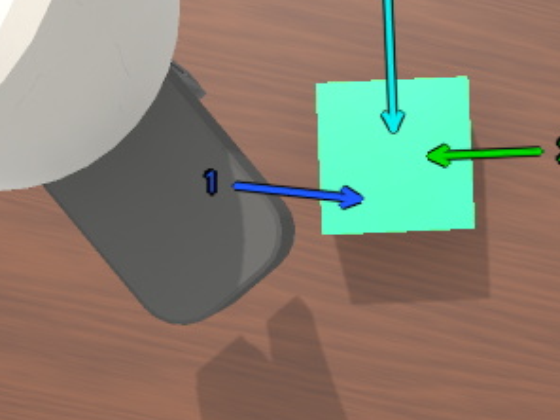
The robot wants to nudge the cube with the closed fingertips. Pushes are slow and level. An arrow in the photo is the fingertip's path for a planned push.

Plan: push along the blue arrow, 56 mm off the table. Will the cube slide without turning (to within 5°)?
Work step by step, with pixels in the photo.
The push goes from [236, 185] to [358, 199].
In the photo, it goes mostly right.
The center of mass is at [395, 159].
The push's line passes below the center of mass.
Pushing right, below the center of mass, turns it counterclockwise.
Answer: No
